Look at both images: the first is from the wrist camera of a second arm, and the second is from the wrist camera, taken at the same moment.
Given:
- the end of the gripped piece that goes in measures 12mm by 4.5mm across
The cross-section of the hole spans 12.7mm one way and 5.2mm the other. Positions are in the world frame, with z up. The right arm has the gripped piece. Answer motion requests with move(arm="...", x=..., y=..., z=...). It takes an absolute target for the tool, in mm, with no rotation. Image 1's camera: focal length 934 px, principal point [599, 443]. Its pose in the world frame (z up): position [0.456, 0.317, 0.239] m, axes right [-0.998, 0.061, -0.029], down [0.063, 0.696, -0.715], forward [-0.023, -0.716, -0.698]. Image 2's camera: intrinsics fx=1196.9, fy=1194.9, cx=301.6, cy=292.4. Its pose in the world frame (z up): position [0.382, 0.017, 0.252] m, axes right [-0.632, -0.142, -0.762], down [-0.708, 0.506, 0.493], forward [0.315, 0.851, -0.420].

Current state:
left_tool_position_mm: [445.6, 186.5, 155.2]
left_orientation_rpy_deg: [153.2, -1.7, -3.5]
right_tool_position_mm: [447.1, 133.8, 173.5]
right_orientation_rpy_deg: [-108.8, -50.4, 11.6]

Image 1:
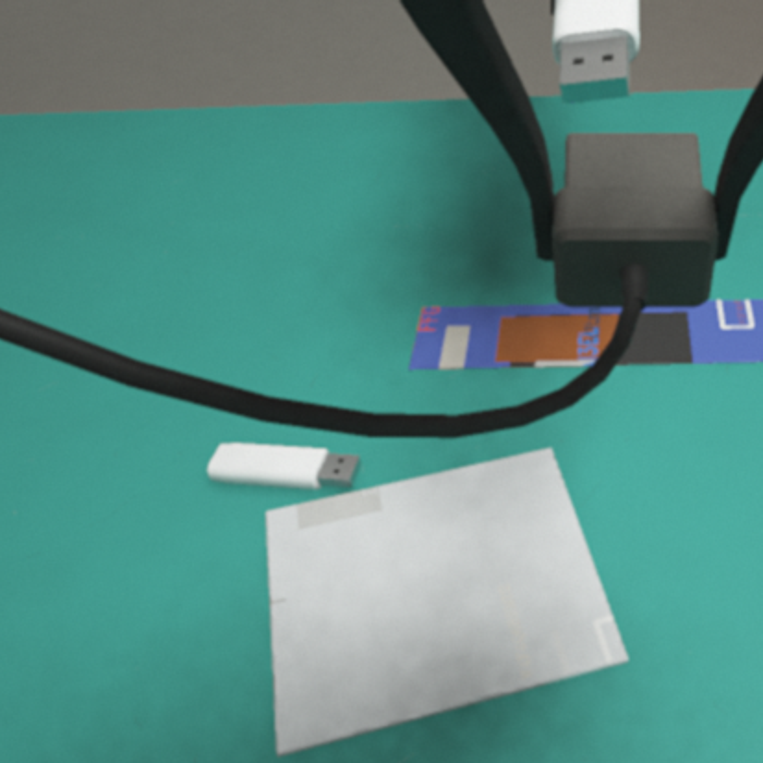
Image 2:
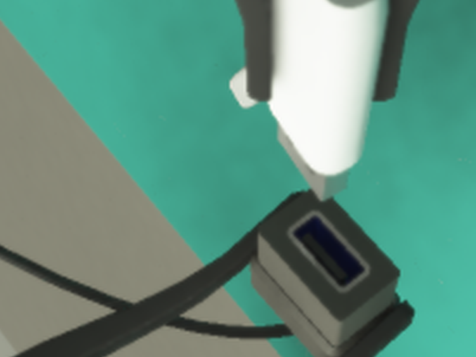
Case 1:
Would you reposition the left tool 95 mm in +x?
move(arm="left", x=540.6, y=186.5, z=155.2)
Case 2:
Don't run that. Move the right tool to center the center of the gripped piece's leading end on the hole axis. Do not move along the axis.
move(arm="right", x=441.1, y=134.3, z=174.1)
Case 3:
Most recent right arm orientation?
[-108.8, -50.4, 11.6]
